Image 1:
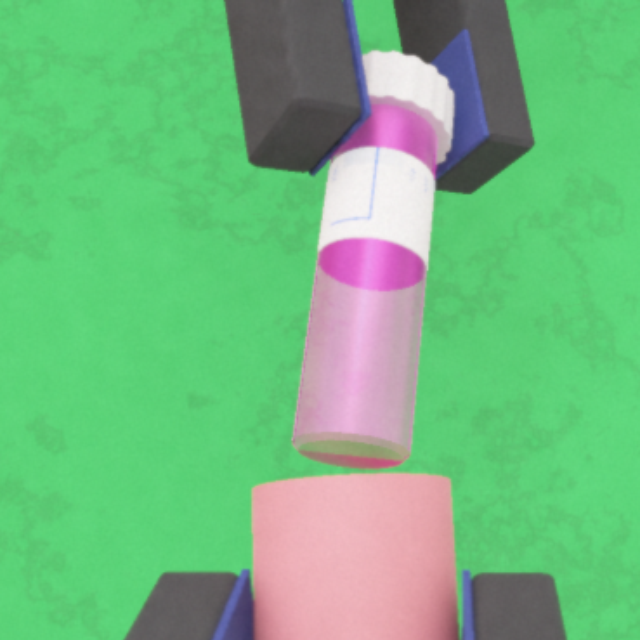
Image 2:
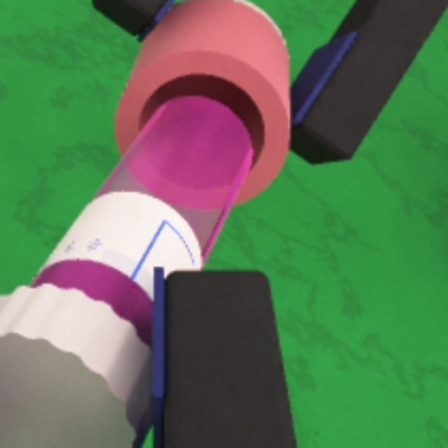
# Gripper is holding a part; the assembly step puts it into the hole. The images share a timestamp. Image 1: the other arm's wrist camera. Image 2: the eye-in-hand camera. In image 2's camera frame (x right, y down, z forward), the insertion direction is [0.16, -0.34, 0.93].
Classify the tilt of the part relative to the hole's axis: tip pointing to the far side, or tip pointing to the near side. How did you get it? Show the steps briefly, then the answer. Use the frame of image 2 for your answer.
Tip at (199, 143)
50 mm back along its center line: (102, 309)
If it were straight, that would be at (168, 307)
The difference has a component of 20.2 px to the far side
At about 6.29 px/mm, that's 20.2 / 6.29 = 3.2 mm
Its rear end leans asin(3.2 / 50) = 4° that way, so its tip points to the near side
Answer: Near side
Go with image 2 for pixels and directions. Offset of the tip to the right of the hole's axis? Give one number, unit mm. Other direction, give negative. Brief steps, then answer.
Tip at (199, 143), hole at (201, 132)
Gap along the axis ≈ 5.0 mm
Pushed straight in, it lands at (202, 131)
Its miss has a component of 0.8 px right
Scale that way ≈ 5.45 px/mm
Offset = 0.8 / 5.45 = 0.1 mm
Answer: 0.1
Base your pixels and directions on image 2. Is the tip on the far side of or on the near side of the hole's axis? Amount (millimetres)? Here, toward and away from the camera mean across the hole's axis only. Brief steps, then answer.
Image 2: tip at (199, 143), hole at (201, 132)
Image 1: tip at (350, 455), hole at (352, 485)
Let g be the gap along the axis, d the offset away from image 2's camera, and s the offset to the right in image 2
s ≈ 0.2 mm
In image 2 it looks 2.0 mm out along the axis: 0.43 g + 0.9 d = 2.0
In image 1 it looks 5.0 mm out along the axis: 1.0 g - 0.09 d + 0.03 s = 5.0
Solving: g = 5.0 mm, d = -0.2 mm
Answer: Near side, 0.2 mm
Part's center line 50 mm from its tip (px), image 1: (380, 195)
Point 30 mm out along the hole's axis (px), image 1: (345, 311)
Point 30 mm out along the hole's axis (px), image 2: (185, 213)
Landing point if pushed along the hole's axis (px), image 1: (352, 485)
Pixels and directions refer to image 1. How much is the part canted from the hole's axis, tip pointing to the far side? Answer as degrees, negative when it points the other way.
-7
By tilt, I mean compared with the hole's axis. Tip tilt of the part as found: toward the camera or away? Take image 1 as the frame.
As found, the tip is tilted 7° toward the camera.
